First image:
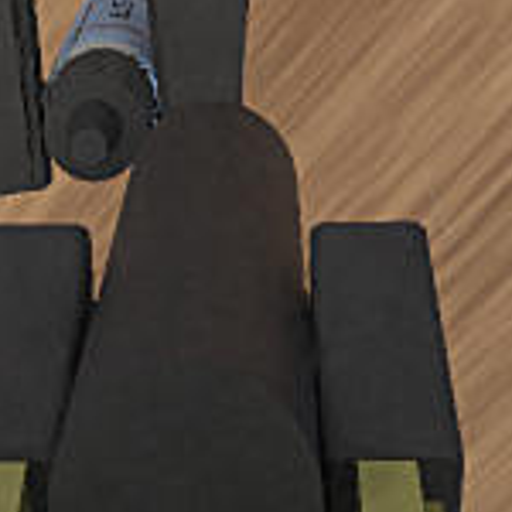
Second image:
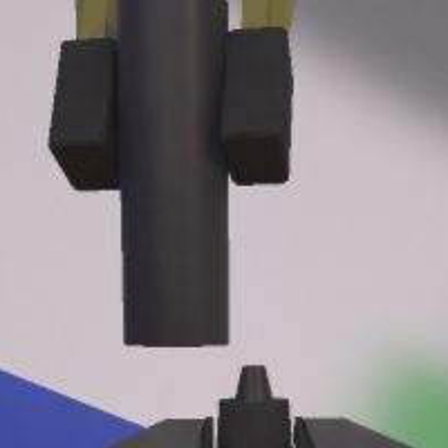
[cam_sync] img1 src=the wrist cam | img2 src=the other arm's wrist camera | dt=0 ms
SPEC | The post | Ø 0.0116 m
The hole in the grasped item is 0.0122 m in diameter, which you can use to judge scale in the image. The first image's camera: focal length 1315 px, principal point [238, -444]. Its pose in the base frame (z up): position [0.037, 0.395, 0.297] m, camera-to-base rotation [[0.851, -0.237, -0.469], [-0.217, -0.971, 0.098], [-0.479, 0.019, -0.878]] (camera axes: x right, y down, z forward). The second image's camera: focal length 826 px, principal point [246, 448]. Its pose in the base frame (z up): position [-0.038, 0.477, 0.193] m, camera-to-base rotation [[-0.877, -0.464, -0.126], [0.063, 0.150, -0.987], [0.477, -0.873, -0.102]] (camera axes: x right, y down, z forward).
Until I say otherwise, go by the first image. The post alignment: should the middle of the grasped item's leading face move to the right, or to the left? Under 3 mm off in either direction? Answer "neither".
left

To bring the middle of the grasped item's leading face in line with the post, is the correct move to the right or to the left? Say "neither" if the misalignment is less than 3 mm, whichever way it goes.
left

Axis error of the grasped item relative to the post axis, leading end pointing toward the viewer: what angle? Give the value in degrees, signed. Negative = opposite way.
0

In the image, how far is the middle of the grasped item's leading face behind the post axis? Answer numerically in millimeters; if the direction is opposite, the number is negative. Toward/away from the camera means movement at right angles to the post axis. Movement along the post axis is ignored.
0
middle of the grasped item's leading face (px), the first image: [213, 186]
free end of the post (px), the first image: [88, 146]
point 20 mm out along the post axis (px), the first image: [60, 232]
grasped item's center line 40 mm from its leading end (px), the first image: [192, 420]
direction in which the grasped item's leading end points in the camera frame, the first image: [0.01, 0.10, 1.00]
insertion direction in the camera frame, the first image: [0.00, 0.09, 1.00]
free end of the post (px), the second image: [253, 365]
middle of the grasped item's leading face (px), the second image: [176, 345]
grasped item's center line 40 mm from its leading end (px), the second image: [173, 69]
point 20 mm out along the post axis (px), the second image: [252, 227]
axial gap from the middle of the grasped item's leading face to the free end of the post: 3 mm
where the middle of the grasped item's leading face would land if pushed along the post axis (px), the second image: [177, 365]
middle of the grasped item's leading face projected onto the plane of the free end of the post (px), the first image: [214, 174]

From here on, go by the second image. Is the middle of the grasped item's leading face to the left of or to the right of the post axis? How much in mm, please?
left, 12 mm

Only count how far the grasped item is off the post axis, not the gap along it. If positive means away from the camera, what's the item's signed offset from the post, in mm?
+5 mm

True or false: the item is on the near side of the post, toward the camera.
False

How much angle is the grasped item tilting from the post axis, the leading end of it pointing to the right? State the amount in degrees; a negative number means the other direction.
-1

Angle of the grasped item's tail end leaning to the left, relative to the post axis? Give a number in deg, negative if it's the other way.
-1
